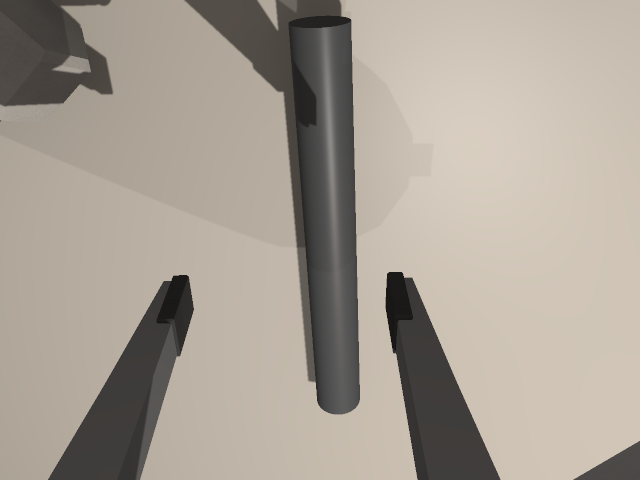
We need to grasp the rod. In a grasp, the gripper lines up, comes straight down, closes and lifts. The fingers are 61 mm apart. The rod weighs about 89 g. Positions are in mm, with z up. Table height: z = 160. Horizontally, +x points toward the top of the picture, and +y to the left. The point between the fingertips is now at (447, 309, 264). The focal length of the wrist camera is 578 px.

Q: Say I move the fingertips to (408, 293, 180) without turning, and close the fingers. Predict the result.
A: It slips out of the fingers as they lift.
